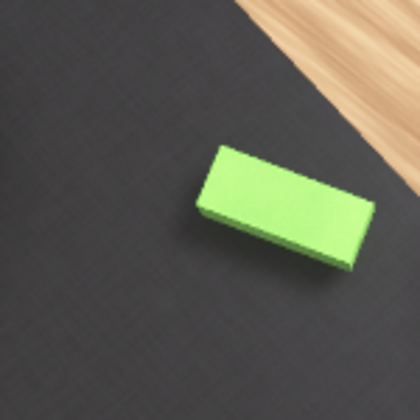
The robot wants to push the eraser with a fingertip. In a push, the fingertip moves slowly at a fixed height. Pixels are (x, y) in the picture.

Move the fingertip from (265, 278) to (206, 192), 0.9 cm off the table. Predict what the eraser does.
It slides, and turns clockwise by about 15° (seen from above).
